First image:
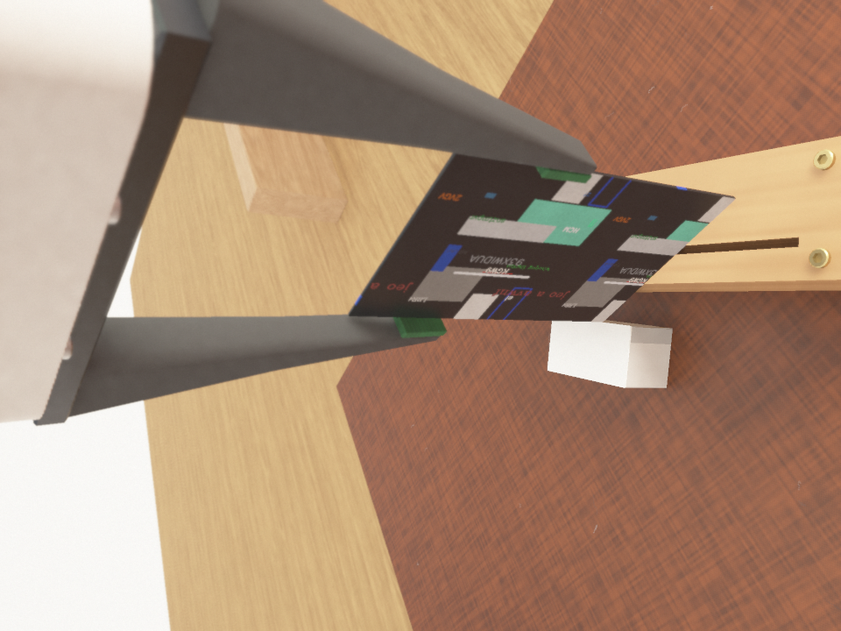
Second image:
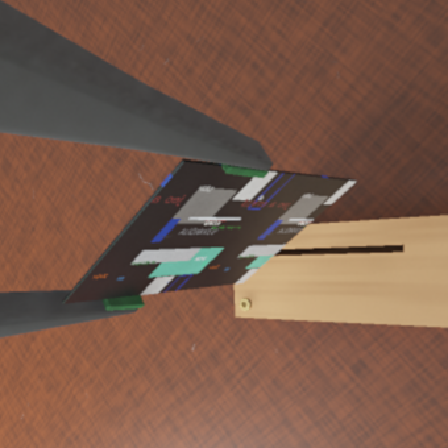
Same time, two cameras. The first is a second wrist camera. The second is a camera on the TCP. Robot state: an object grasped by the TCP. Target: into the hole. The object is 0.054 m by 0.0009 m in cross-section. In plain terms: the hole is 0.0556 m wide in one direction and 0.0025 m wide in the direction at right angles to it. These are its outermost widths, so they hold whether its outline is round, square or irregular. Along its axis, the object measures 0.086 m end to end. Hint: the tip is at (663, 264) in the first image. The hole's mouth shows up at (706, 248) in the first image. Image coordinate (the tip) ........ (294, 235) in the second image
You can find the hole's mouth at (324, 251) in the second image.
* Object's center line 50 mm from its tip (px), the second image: (205, 237)
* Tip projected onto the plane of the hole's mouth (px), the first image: (708, 270)
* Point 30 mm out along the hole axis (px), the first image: (635, 237)
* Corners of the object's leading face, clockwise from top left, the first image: (605, 317), (730, 200), (732, 202), (606, 319)
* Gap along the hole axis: 20 mm

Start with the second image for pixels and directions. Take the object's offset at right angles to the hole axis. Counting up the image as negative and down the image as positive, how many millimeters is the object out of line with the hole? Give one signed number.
-7 mm

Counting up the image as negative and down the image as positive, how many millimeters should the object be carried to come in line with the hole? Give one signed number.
+7 mm
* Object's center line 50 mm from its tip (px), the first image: (524, 252)

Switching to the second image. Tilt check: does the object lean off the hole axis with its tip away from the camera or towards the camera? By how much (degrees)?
Towards, 1.0°
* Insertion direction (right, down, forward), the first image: [0.85, 0.05, 0.52]
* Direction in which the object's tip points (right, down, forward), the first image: [0.84, 0.02, 0.54]

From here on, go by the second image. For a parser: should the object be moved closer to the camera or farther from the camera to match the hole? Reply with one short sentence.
It should be moved closer to the camera.

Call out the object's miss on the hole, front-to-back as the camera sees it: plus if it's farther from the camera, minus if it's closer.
+1 mm
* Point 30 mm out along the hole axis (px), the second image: (282, 256)
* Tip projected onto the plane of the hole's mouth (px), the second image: (321, 233)

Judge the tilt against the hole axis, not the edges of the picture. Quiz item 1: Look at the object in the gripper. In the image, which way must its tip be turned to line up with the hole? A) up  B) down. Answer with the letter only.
A
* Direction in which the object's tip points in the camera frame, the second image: [0.70, -0.08, 0.71]

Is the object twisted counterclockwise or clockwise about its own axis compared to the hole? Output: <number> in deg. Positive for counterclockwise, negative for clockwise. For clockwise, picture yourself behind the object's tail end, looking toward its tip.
+36.6

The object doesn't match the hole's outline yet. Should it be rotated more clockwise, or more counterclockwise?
It should be rotated more clockwise.

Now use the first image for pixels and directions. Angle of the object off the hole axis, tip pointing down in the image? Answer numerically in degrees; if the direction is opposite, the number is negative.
-1.3

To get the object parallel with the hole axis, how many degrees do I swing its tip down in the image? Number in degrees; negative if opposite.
+1.3

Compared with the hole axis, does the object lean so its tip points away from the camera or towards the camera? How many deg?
Away, 1.3°

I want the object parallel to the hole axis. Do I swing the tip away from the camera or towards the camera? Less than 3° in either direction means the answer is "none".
none
